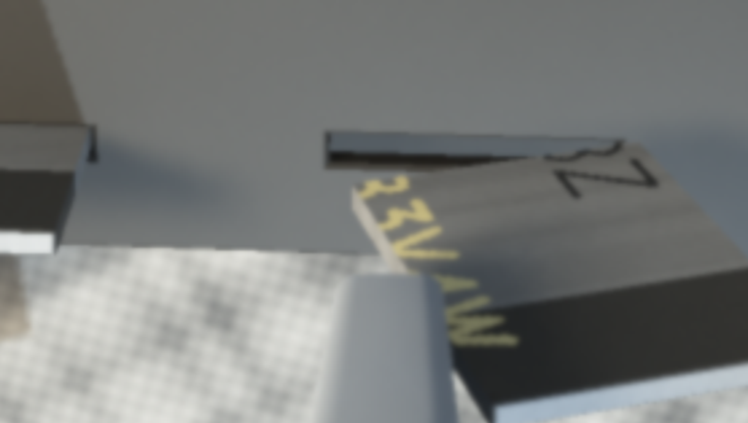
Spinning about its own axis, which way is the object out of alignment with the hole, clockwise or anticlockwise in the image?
It's out anticlockwise.

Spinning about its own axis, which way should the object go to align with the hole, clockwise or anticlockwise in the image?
It should go clockwise.

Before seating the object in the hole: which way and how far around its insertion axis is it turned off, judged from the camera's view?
counterclockwise 2°

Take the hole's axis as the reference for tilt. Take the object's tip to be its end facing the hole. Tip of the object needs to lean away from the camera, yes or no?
Yes

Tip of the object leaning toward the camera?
Yes

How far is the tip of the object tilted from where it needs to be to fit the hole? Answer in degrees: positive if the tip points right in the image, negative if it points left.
-18°

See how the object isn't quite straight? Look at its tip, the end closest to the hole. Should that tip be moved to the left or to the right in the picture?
Right

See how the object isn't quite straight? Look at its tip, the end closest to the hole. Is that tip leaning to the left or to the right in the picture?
Left

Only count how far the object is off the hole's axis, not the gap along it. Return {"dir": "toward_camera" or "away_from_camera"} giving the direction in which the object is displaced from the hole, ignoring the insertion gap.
{"dir": "toward_camera"}

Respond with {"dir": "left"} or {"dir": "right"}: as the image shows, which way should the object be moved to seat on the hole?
{"dir": "left"}

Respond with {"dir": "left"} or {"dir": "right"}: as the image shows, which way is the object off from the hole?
{"dir": "right"}
